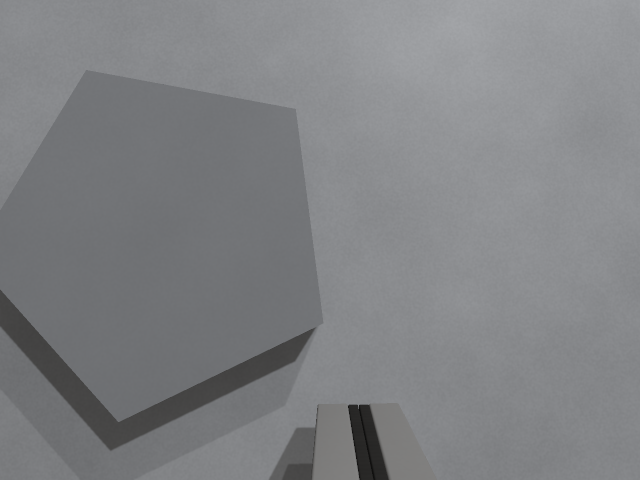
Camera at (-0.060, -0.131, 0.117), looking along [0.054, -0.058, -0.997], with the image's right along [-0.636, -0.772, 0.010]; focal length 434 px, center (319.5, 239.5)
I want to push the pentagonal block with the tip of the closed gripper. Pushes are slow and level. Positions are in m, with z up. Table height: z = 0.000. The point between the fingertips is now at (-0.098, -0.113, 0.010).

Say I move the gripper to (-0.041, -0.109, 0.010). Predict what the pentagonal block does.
It slides along with almost no turn.
